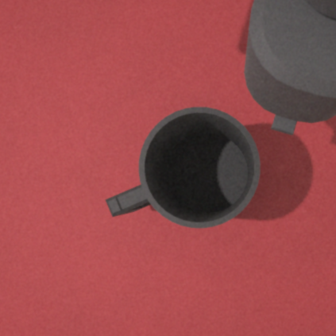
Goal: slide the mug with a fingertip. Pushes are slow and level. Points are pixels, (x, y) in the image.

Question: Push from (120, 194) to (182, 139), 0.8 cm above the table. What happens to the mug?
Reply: It slides, and turns clockwise by about 35° (seen from above).
